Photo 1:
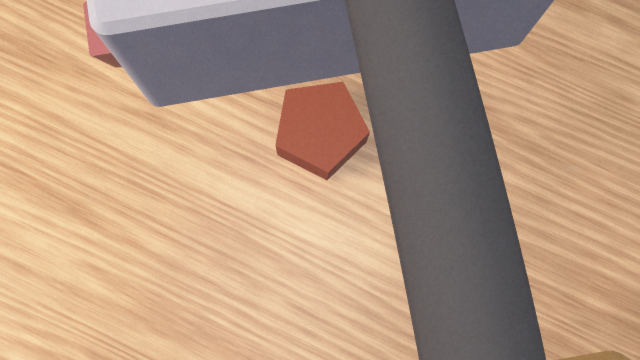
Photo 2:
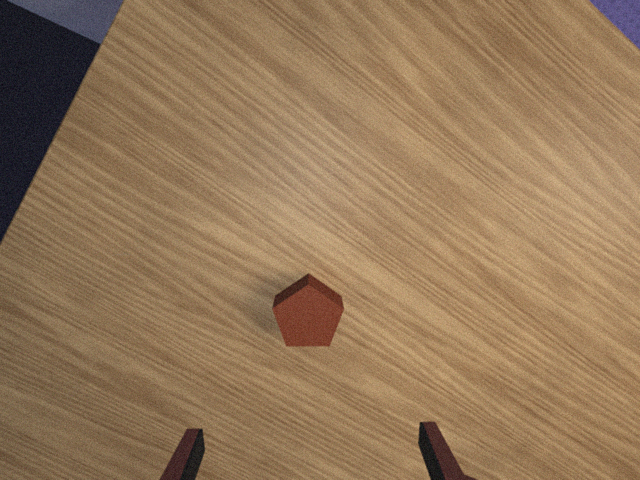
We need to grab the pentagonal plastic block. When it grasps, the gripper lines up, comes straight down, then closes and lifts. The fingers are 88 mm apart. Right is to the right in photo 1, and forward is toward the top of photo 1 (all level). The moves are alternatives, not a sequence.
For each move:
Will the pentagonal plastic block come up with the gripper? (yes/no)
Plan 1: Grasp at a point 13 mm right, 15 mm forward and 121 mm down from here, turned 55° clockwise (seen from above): yes
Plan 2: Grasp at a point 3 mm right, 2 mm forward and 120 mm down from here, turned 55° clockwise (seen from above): yes
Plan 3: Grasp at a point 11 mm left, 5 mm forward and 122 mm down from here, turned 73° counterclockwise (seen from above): yes
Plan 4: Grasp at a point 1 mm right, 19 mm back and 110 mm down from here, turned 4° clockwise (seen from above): no
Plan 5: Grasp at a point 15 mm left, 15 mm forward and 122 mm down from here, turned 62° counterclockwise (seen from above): yes
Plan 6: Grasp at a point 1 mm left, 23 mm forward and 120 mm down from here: yes
